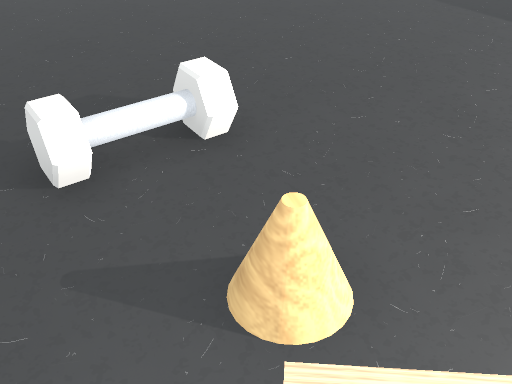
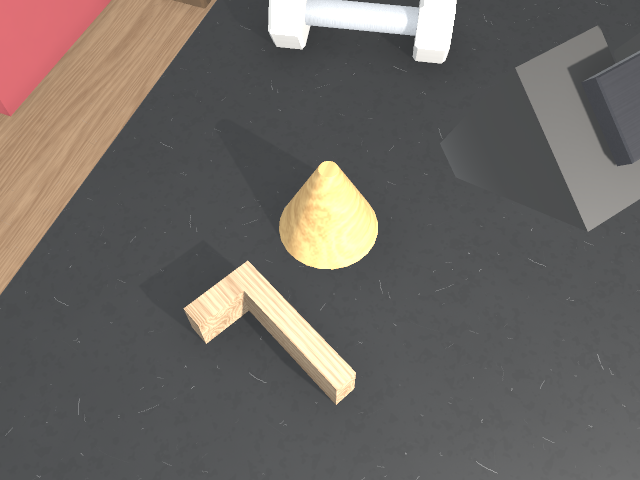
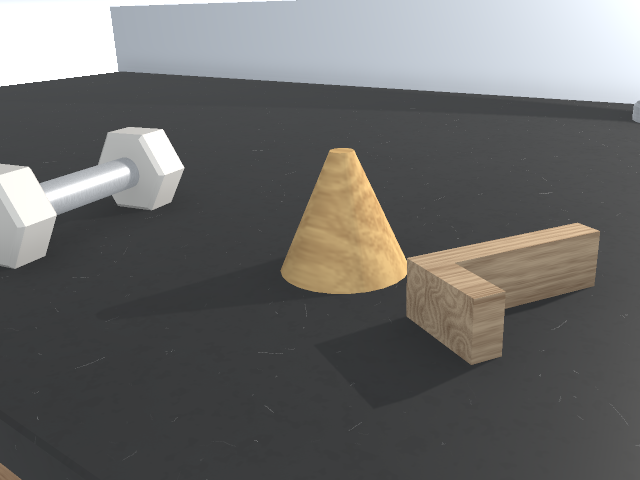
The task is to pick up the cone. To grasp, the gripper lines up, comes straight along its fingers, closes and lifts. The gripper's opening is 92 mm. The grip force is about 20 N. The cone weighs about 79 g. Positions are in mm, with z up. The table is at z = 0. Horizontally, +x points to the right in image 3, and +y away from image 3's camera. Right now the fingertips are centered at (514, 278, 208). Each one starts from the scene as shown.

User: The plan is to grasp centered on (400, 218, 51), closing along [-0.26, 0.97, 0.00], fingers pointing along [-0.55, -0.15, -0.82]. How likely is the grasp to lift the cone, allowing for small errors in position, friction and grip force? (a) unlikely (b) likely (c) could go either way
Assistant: c

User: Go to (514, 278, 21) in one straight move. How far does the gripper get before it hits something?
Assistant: All the way

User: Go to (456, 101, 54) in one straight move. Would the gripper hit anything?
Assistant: No.
